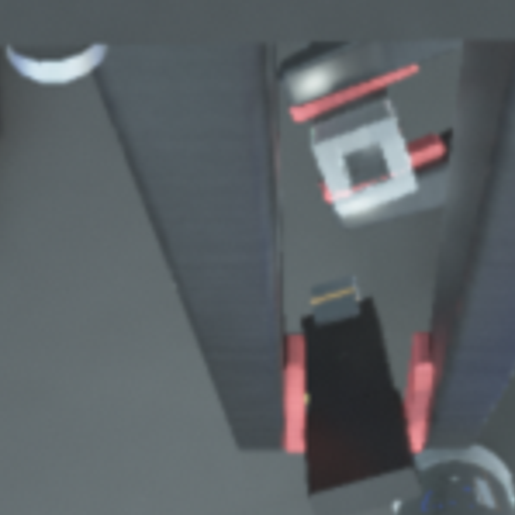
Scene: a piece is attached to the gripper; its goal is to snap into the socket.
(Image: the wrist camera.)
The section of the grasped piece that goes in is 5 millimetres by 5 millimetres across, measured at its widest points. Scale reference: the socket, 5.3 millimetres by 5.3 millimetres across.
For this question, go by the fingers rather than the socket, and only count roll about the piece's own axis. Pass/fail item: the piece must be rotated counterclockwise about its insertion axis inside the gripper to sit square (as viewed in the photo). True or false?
False
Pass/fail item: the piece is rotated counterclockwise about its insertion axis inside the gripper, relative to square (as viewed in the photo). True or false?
True
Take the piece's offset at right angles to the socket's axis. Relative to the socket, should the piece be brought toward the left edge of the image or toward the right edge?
It should be brought toward the right edge.
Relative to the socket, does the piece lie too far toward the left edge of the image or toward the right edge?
It lies too far toward the left edge.
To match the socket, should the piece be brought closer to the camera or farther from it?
Closer
